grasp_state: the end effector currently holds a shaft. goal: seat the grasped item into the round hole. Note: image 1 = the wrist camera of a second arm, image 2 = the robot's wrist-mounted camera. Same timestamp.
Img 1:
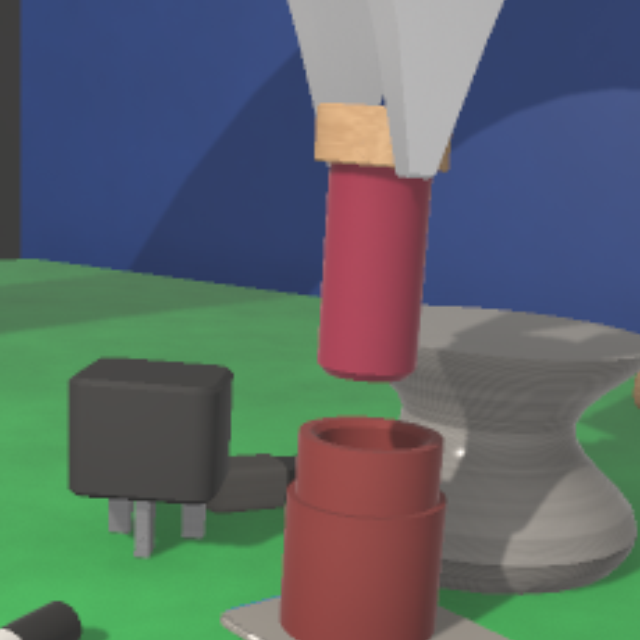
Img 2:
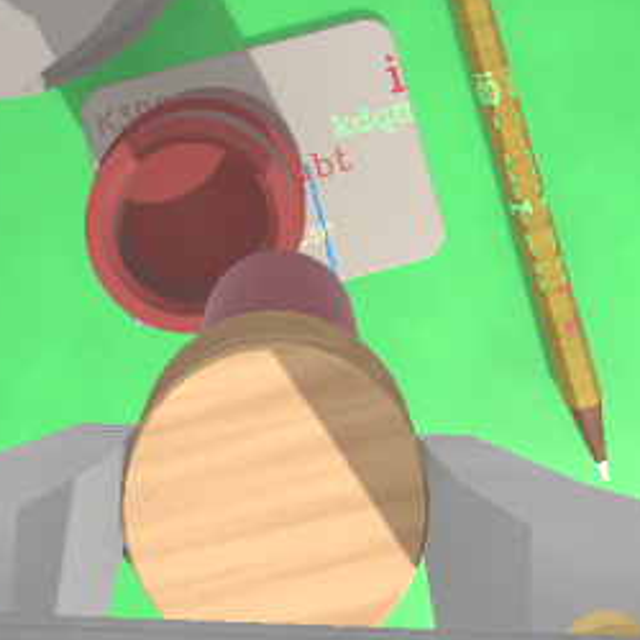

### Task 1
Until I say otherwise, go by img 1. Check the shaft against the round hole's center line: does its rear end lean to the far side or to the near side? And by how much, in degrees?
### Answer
0°

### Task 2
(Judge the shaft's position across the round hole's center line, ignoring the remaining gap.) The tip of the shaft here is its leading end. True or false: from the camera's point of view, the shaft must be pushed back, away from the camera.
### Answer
True

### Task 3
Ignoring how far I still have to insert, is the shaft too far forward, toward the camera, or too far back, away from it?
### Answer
It's too far forward.

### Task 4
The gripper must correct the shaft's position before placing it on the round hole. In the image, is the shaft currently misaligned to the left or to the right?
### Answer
To the left

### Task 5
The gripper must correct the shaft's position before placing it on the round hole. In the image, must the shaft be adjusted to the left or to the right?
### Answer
To the right

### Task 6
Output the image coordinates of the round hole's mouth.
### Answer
[371, 433]

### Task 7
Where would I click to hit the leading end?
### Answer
[366, 373]

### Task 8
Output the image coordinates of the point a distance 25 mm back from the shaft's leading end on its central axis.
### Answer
[374, 261]

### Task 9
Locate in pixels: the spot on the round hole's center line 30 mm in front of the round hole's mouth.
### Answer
[381, 311]

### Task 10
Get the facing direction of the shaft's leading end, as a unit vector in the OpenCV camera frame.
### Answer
[-0.08, 0.97, 0.23]

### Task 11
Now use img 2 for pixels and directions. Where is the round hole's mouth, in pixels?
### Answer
[190, 224]

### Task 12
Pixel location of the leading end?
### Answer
[279, 322]

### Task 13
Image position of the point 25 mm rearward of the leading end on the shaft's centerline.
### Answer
[277, 382]

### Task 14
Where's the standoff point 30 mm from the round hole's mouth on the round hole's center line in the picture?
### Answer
[168, 267]

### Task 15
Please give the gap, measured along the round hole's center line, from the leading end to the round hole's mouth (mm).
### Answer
18 mm

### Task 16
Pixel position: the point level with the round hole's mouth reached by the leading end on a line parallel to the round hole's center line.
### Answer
[280, 290]

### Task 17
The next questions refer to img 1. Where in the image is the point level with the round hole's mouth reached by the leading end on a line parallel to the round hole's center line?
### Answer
[360, 452]

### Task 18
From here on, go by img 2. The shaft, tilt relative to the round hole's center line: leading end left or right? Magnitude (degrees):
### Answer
0°

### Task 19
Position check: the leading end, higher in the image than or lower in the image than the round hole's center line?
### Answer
lower

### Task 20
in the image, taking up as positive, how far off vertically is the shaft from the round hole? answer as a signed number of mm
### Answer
-11 mm
